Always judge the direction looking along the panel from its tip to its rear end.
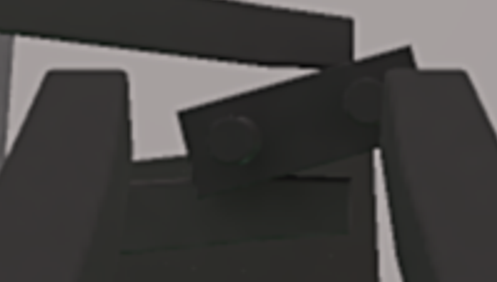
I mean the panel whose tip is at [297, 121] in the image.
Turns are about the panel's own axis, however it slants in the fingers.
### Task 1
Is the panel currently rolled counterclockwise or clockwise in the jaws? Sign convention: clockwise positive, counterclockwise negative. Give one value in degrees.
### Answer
-17
